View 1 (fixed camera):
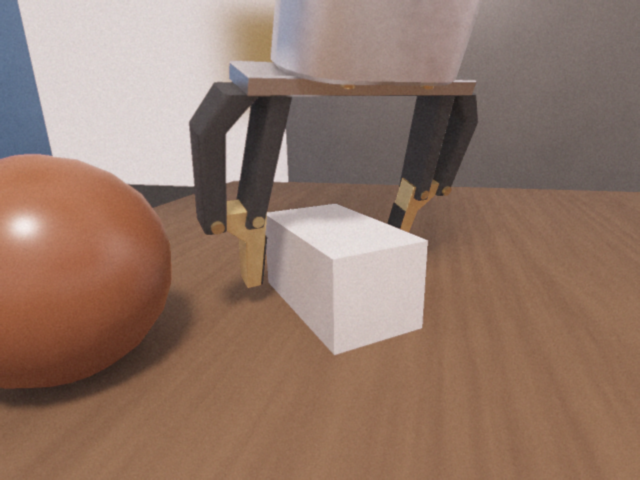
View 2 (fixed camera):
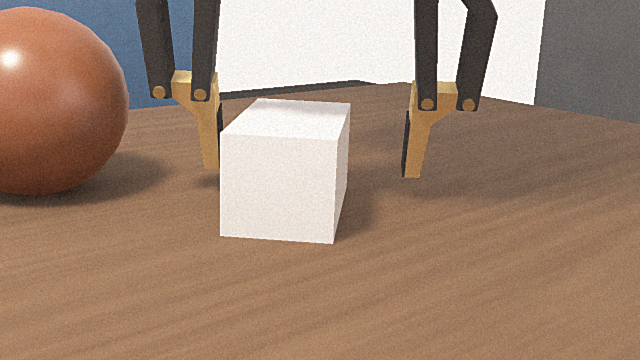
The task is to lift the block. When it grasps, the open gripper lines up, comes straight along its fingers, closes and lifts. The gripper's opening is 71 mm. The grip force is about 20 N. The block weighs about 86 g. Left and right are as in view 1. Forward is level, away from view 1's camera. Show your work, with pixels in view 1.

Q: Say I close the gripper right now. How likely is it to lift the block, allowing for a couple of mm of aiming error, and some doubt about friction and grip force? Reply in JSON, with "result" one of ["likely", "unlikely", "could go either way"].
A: Open fingertips: [259, 277] and [386, 247]
Their height above the table: 12 mm
Way in: clear.
The fingers overlap it by 27 mm from their tips.
Width at the pads: 39 mm
Once gripped, the pads press on it about 5° from head-on.
Weight: about 86 g
Center of mass: [335, 264]
The pads can hold that.
Answer: {"result": "likely"}
